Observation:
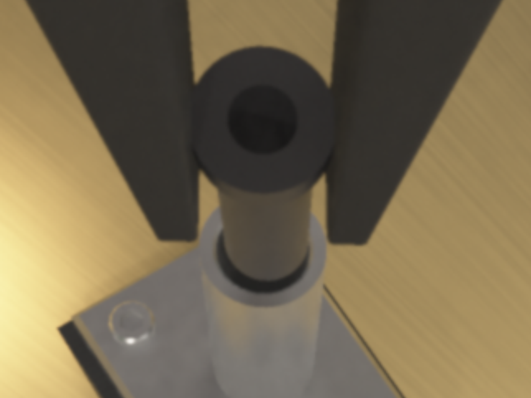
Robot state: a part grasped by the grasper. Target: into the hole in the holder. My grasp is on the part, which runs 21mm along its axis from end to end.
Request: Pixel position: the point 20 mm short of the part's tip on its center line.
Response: [262, 129]
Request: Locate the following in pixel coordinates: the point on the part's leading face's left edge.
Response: [224, 238]
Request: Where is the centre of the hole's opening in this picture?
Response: [263, 248]
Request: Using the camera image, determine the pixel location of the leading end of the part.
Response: [266, 238]
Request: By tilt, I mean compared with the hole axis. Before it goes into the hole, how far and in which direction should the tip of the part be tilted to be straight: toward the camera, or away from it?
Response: 10° toward the camera
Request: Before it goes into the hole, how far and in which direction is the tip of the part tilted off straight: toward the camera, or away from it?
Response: 10° away from the camera
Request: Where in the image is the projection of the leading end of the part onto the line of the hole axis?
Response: [263, 198]
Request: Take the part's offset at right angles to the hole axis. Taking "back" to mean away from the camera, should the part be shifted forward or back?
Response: back
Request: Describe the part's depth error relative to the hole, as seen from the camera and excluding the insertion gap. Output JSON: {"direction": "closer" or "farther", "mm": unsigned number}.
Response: {"direction": "closer", "mm": 3.8}
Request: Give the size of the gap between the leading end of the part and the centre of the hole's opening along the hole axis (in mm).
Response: 8.3 mm
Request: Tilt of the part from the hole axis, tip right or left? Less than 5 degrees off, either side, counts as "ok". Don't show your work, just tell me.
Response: ok
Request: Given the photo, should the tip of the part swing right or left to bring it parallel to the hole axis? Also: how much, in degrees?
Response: Left, 1 degree
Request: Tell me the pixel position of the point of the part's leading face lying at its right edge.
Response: [308, 239]
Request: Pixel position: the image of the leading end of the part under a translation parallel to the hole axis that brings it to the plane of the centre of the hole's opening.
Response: [266, 285]
